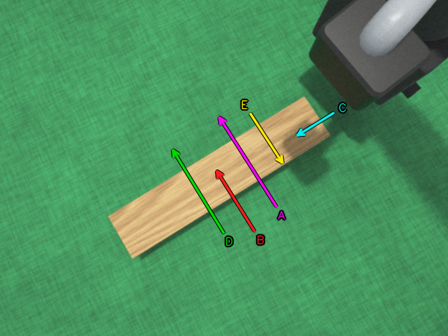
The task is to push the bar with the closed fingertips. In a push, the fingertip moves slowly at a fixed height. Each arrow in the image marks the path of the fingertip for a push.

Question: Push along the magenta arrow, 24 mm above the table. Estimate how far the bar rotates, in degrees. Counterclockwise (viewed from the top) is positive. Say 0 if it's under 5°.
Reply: 41
